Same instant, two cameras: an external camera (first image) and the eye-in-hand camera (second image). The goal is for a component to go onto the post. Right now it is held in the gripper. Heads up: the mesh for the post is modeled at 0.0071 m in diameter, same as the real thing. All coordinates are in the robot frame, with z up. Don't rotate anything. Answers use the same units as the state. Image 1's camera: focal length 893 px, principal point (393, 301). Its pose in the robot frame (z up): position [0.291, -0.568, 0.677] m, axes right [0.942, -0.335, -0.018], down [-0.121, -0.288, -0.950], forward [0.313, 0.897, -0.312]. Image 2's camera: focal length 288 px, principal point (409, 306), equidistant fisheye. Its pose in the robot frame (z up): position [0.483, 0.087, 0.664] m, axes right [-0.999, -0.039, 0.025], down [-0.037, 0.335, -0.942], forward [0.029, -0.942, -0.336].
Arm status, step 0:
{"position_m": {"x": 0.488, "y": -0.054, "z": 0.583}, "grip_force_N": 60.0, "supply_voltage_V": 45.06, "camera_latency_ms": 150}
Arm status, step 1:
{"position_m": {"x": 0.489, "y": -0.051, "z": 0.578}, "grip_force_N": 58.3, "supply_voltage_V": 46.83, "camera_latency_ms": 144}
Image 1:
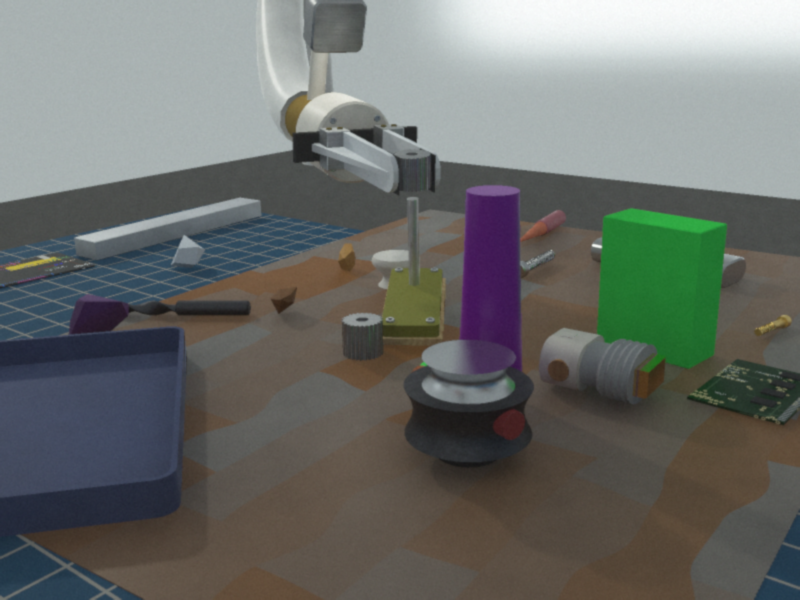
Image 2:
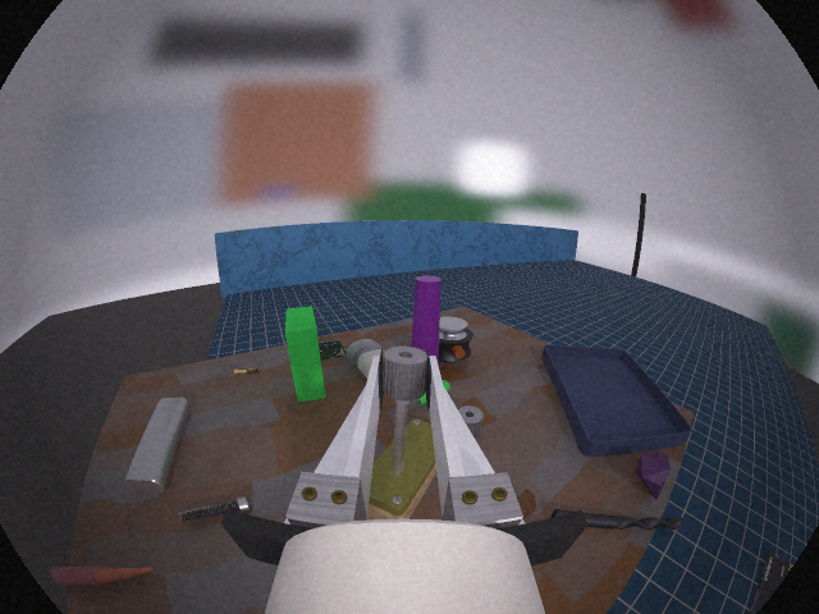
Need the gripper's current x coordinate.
0.489 m

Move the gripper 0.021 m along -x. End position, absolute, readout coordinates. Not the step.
{"x": 0.468, "y": -0.051, "z": 0.578}

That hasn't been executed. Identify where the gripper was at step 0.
{"x": 0.488, "y": -0.054, "z": 0.583}
